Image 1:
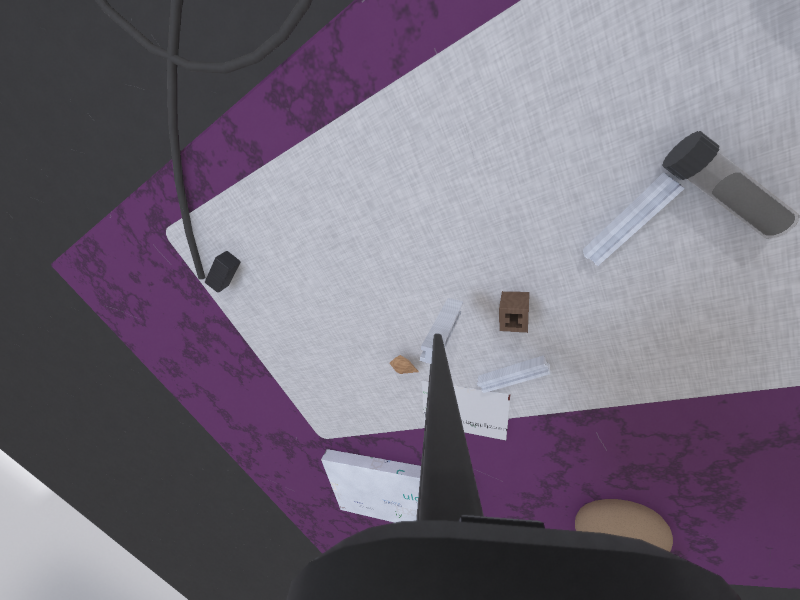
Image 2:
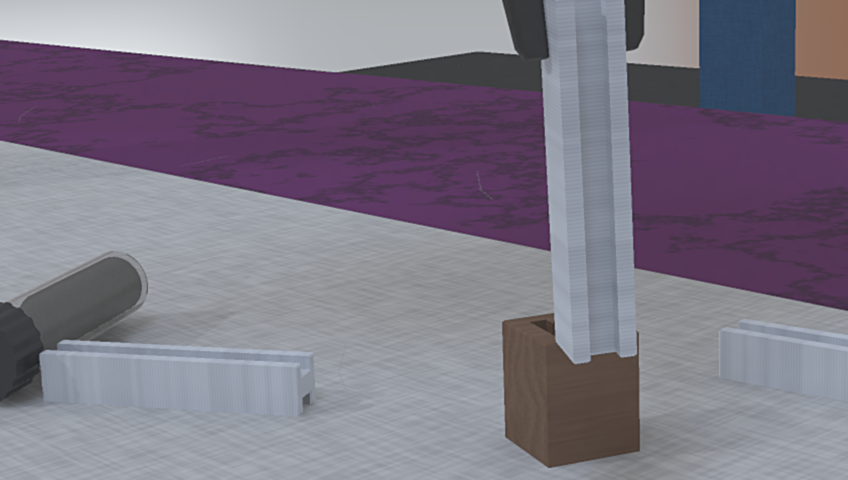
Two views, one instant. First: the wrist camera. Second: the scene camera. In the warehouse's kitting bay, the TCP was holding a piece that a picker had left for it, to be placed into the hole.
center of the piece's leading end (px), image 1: [454, 306]
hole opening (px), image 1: [513, 320]
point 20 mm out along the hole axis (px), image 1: [511, 339]
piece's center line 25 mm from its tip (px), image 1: [444, 326]
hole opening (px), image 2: [569, 325]
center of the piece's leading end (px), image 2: [595, 349]
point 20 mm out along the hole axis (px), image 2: [566, 211]
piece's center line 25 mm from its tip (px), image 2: [588, 188]
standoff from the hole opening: 6.8 mm
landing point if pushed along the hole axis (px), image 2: [596, 392]
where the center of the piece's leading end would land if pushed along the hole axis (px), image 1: [456, 300]

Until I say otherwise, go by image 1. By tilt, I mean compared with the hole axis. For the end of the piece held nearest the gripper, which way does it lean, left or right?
left

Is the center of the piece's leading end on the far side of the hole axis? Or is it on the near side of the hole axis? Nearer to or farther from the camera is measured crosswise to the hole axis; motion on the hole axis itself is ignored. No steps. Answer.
near side

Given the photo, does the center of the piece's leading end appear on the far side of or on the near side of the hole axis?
near side

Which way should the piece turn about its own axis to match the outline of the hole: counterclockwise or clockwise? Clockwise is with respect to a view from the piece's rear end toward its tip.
counterclockwise

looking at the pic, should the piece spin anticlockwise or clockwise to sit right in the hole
anticlockwise

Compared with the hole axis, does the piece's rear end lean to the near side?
yes

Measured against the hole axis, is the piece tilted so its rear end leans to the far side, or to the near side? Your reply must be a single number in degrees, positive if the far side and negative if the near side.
-3

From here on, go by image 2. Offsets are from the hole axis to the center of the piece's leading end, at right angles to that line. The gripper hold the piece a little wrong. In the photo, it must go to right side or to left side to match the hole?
Left side
